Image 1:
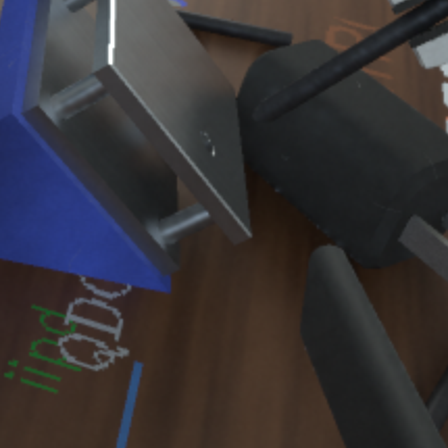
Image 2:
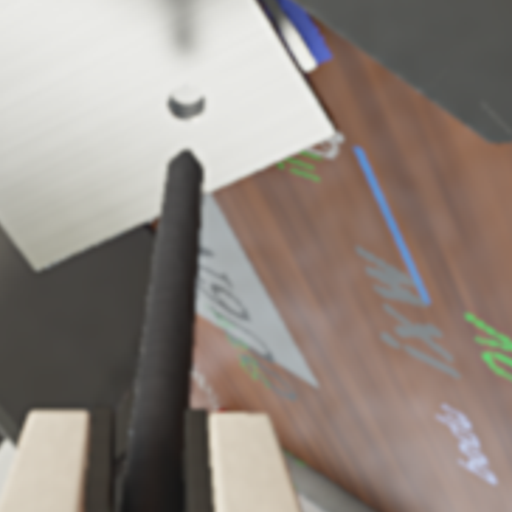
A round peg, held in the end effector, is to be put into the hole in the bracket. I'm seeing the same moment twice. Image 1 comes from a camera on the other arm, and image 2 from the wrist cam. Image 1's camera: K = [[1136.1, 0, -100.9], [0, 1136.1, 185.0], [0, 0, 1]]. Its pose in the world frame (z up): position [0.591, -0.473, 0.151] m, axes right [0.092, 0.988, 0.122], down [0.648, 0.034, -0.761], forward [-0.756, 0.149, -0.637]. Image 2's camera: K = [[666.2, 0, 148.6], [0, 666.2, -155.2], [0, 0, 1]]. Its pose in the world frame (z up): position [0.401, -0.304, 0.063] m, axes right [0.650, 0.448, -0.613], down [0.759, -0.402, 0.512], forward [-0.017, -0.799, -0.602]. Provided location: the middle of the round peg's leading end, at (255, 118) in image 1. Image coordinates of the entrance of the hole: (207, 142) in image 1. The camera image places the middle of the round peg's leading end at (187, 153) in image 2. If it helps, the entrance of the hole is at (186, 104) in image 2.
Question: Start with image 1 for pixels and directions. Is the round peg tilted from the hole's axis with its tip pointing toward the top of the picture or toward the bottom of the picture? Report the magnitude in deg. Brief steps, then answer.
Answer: Tip at (255, 118)
30 mm back along its center line: (403, 28)
If it were straight, that would be at (411, 39)
The difference has a component of 12.7 px toward the top of the picture
At about 5.79 px/mm, that's 12.7 / 5.79 = 2.2 mm
Its rear end leans asin(2.2 / 30) = 4° that way, so its tip points toward the bottom of the picture
So: down, 4°

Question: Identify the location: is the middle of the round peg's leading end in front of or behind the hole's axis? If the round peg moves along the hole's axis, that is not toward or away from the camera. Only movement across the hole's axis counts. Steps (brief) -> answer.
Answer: Image 1: tip at (255, 118), hole at (207, 142)
Image 2: tip at (187, 153), hole at (186, 104)
Let g be the gap along the axis, d the offset away from image 1's camera, and s the offset downward in image 1
s ≈ 0.0 mm
In image 1 it looks 9.7 mm out along the axis: 0.96 g + 0.28 d = 9.7
In image 2 it looks 5.1 mm out along the axis: 0.58 g - 0.81 d + 0.04 s = 5.1
Solving: g = 9.9 mm, d = 0.8 mm
So: behind

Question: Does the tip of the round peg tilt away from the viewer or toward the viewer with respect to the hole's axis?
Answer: away

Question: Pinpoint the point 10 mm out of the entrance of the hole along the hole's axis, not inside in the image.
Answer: (254, 118)

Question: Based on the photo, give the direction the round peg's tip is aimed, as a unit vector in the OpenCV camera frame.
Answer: [-0.69, 0.49, 0.53]

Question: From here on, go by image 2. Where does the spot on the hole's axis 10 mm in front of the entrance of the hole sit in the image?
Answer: (187, 159)

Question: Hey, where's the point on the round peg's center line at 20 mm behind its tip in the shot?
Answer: (170, 325)

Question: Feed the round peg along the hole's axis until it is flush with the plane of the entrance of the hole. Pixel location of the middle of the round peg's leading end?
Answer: (186, 98)

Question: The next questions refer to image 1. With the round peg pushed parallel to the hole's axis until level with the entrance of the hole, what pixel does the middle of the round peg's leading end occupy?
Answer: (208, 142)

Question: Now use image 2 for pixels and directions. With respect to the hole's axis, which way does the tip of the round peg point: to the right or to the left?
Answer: right

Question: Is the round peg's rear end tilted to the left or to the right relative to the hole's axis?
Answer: left
